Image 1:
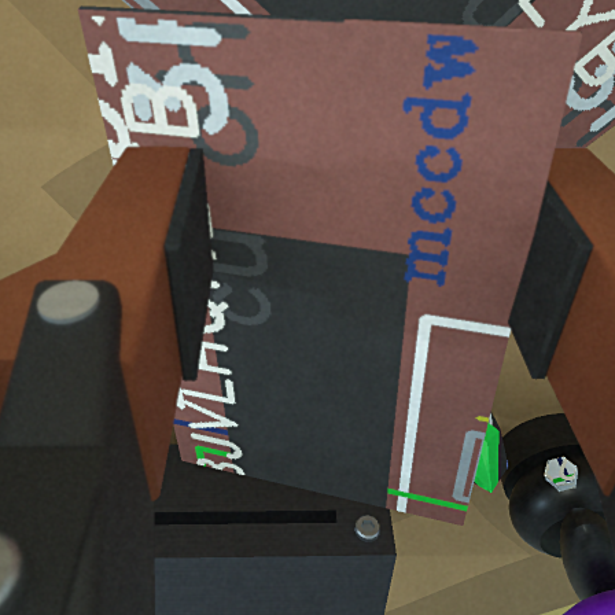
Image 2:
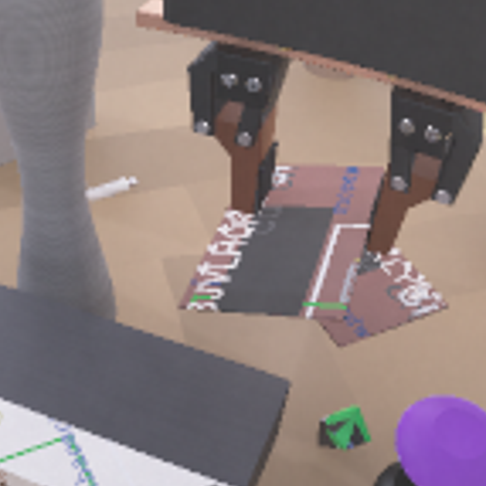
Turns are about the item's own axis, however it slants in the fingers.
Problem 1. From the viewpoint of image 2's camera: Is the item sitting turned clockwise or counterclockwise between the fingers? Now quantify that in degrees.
counterclockwise, 16°
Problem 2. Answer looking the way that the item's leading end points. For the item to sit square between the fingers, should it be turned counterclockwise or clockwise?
counterclockwise
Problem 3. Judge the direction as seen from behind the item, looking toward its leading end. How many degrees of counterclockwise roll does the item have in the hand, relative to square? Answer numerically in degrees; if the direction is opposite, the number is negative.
-16
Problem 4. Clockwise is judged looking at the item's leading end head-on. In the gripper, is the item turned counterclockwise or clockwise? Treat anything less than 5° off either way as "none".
counterclockwise
